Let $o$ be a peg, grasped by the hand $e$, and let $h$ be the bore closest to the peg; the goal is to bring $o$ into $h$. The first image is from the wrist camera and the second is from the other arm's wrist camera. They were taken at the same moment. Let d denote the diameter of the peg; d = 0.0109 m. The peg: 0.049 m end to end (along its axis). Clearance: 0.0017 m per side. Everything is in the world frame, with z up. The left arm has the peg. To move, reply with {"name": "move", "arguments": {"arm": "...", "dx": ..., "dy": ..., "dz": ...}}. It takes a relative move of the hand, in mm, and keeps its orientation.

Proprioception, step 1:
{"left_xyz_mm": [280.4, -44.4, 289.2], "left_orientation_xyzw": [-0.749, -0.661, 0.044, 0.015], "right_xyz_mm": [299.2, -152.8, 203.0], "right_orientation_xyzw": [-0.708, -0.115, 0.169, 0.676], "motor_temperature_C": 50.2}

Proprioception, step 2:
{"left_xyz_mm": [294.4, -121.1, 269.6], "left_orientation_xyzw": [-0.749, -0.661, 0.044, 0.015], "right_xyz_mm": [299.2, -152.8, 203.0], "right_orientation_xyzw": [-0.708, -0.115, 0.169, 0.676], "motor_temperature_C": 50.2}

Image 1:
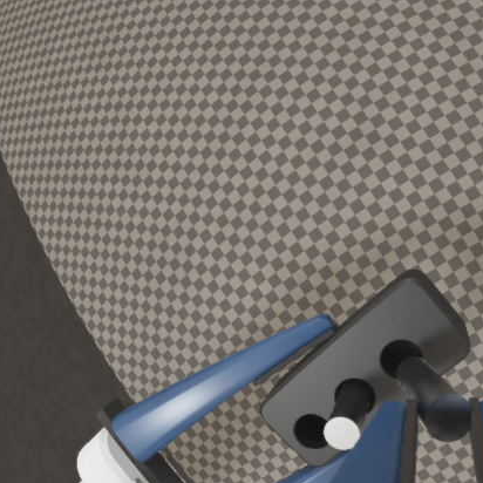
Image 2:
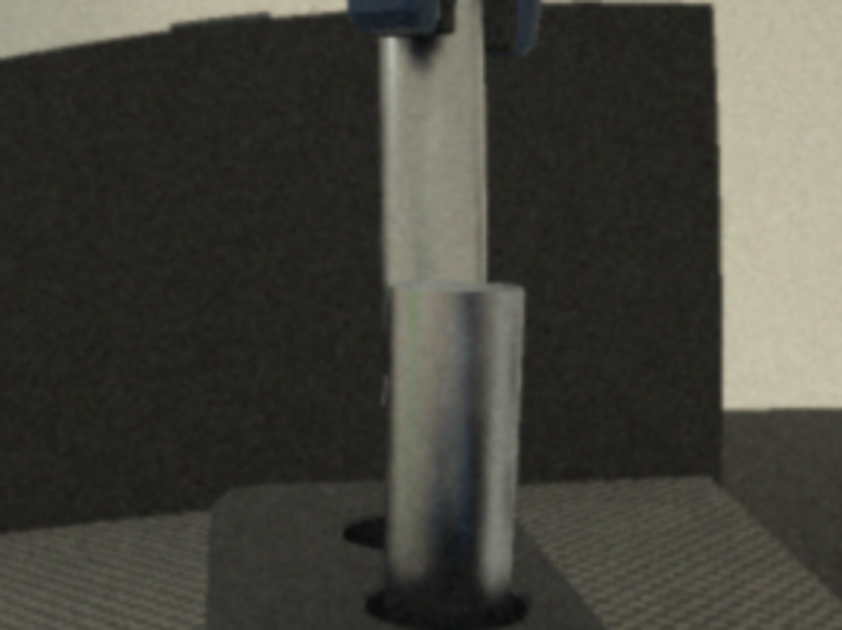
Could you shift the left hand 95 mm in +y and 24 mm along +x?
{"name": "move", "arguments": {"arm": "left", "dx": 24.0, "dy": 95.0, "dz": 0.0}}
